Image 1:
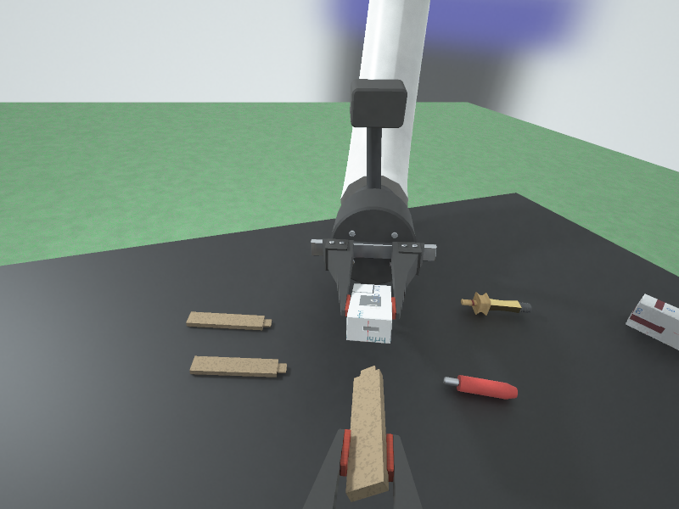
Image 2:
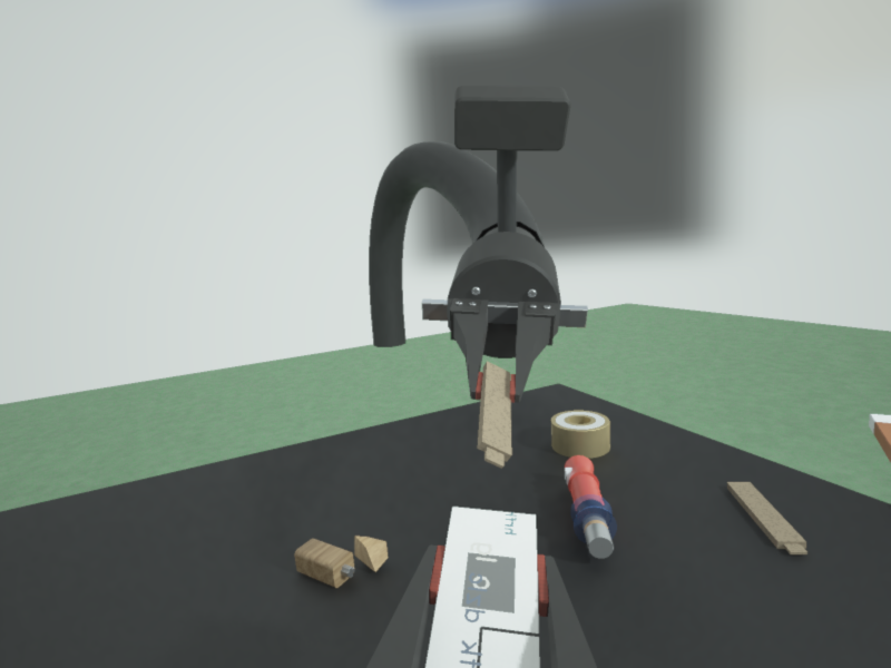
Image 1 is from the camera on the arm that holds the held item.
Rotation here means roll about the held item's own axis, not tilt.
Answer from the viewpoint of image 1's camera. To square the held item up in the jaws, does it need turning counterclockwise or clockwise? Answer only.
Clockwise
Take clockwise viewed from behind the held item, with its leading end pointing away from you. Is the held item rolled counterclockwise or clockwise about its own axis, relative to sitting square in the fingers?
Counterclockwise
